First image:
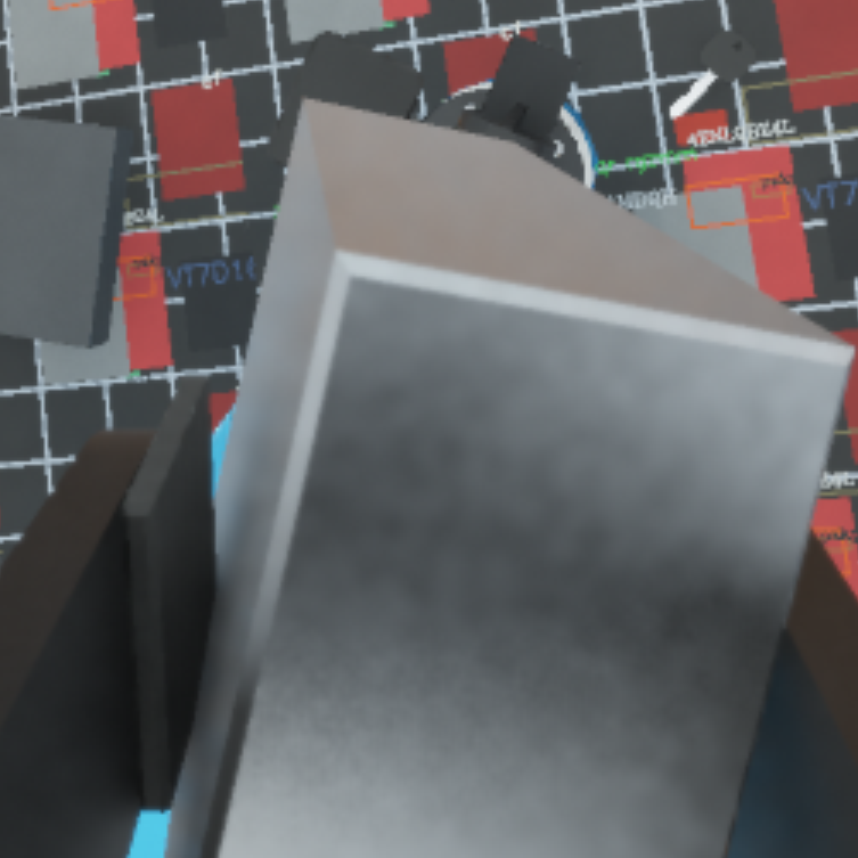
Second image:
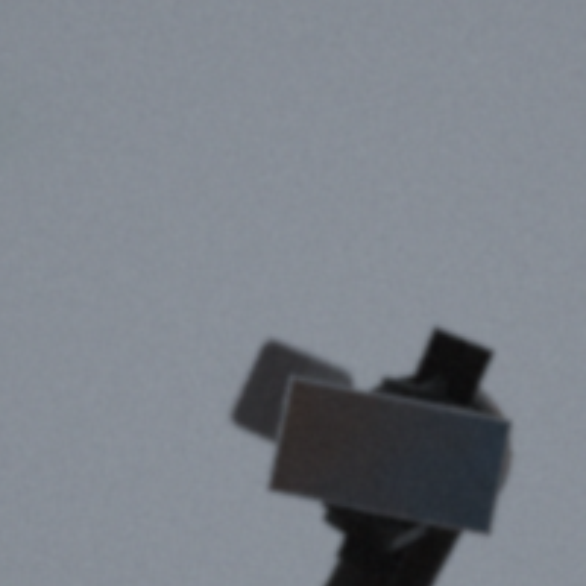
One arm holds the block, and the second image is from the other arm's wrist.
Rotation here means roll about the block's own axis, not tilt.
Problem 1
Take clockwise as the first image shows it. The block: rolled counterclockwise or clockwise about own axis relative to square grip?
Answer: clockwise

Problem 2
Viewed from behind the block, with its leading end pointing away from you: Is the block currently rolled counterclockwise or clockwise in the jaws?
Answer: clockwise

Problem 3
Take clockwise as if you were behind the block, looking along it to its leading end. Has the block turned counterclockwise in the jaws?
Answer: no

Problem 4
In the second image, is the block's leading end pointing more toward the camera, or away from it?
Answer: toward

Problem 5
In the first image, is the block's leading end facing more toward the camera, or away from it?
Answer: away
